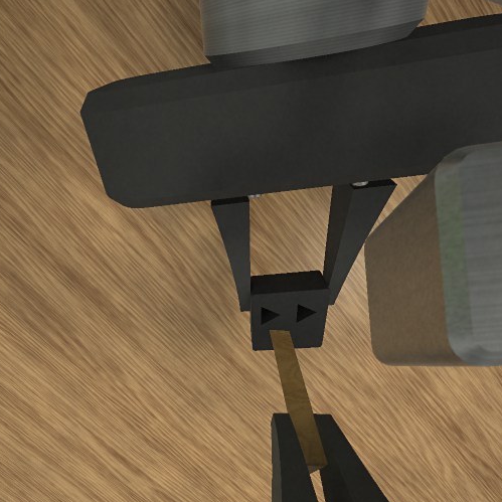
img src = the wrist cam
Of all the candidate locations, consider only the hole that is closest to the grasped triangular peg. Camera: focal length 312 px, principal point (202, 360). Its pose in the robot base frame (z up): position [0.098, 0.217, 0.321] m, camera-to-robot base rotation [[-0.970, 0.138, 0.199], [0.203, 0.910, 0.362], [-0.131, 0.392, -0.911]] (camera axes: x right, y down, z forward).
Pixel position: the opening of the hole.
(267, 315)
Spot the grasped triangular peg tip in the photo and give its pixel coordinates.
(277, 334)
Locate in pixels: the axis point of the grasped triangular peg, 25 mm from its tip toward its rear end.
(287, 373)
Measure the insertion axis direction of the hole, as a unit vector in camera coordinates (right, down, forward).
[0.06, -0.66, 0.75]
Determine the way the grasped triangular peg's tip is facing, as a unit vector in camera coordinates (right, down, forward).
[0.02, -0.68, 0.73]
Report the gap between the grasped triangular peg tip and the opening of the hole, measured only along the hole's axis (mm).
17 mm
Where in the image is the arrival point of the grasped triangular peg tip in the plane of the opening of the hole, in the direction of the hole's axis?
(273, 313)
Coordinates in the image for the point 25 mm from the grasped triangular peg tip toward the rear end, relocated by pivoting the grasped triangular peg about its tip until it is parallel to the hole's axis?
(285, 371)
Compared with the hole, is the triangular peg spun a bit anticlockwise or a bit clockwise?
anticlockwise
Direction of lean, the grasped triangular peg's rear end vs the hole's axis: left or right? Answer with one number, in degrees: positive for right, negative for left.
+2
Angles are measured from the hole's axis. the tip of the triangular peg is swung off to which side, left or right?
left
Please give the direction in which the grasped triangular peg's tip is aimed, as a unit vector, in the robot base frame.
[0.03, -0.35, -0.94]
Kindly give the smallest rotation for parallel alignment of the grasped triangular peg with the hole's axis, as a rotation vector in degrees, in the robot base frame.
[2, 2, -1]
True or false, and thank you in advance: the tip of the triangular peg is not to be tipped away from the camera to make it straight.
False
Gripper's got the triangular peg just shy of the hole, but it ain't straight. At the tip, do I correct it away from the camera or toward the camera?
Away
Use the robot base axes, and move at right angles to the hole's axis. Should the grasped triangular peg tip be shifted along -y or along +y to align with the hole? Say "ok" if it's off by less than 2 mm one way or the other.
ok
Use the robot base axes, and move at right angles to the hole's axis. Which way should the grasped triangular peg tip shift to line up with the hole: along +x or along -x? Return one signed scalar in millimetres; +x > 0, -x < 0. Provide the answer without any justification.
+3
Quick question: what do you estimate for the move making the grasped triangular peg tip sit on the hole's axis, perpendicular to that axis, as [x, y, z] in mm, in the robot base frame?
[3.0, 0.7, -0.2]
